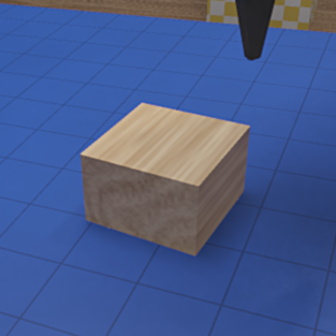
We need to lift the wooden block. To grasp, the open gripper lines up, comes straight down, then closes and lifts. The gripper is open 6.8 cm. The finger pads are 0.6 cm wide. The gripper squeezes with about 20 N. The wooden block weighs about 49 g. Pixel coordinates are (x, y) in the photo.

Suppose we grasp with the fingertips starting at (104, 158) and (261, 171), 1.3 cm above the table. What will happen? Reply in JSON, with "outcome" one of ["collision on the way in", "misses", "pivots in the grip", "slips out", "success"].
{"outcome": "success"}
